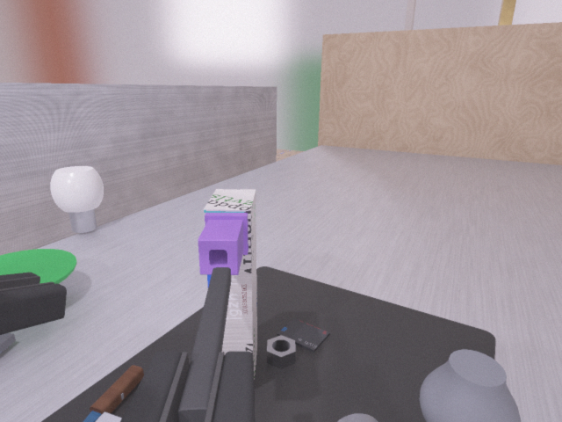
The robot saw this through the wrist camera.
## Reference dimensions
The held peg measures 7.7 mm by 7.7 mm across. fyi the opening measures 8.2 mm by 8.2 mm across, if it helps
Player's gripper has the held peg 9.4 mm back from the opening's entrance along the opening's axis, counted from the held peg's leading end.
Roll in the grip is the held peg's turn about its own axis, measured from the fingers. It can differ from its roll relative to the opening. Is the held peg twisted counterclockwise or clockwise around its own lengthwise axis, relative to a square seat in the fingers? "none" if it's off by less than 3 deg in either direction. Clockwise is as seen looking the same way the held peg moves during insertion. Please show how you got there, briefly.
Across its tip, its midline runs from (212, 275) to (231, 274)
Square in the fingers, that would run from (212, 275) to (231, 274)
So it's rolled about 0°
Final answer: none
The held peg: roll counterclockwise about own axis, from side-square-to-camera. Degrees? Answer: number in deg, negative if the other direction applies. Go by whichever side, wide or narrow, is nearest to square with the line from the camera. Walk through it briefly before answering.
Across its tip, its midline runs from (212, 275) to (231, 274)
Square to the camera, that would run from (213, 273) to (231, 276)
So it's rolled about 12° counterclockwise
Final answer: +12
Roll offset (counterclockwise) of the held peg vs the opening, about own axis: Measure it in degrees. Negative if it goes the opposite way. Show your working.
Across its tip, its midline runs from (212, 275) to (231, 274)
Matched to the opening, that would run from (212, 275) to (231, 275)
So it's rolled about 1° counterclockwise
Final answer: +1
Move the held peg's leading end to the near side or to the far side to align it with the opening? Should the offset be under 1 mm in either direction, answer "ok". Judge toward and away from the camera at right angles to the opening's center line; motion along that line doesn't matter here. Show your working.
Tip at (222, 275), opening at (218, 257)
Gap along the axis ≈ 9.4 mm
Pushed straight in, it lands at (225, 264)
Its miss has a component of 4.5 px to the far side
Scale that way ≈ 2.01 px/mm
Offset = 4.5 / 2.01 = 2.2 mm
Final answer: near side
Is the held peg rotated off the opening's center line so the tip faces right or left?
left
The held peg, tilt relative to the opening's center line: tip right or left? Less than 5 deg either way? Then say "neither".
neither
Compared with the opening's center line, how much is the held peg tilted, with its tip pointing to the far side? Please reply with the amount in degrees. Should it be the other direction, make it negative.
+1
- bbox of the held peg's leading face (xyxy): [212, 266, 231, 283]
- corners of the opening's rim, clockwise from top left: (208, 249), (227, 249), (227, 266), (209, 266)
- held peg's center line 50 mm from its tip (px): (206, 357)
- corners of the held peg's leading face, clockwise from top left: (212, 267), (230, 266), (231, 282), (213, 283)
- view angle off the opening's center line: 28 deg
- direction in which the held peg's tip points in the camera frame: [-0.06, -0.32, 0.95]
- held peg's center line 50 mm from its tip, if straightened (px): (196, 358)
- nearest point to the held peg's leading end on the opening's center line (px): (214, 267)
